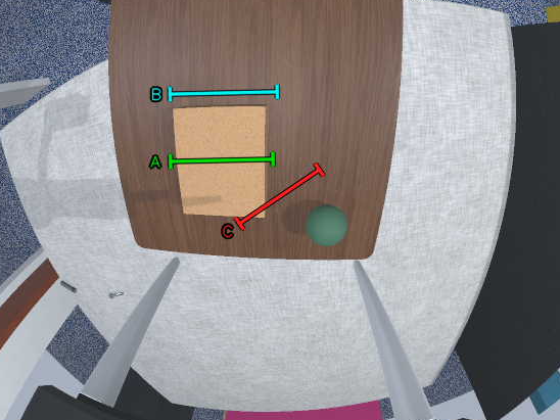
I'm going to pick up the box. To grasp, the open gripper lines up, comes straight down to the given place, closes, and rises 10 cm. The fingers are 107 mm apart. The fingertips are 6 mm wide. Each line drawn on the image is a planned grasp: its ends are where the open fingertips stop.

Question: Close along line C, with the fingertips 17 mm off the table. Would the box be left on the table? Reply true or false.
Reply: true
